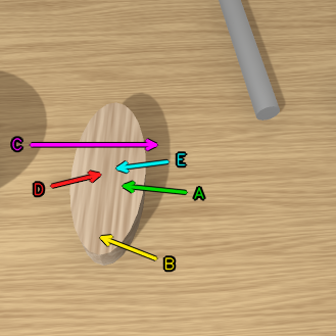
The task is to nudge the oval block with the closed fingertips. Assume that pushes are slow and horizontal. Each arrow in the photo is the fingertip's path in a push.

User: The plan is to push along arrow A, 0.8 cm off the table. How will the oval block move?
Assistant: It slides along with almost no turn.
